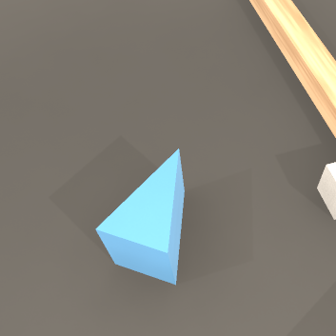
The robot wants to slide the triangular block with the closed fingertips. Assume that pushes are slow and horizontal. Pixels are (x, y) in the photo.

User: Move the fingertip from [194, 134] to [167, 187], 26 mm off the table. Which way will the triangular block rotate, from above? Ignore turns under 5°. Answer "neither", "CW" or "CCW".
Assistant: neither

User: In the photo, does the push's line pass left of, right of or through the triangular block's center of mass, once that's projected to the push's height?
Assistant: Through it

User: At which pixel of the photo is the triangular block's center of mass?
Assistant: [154, 227]

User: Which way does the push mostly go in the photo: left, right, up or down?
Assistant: down
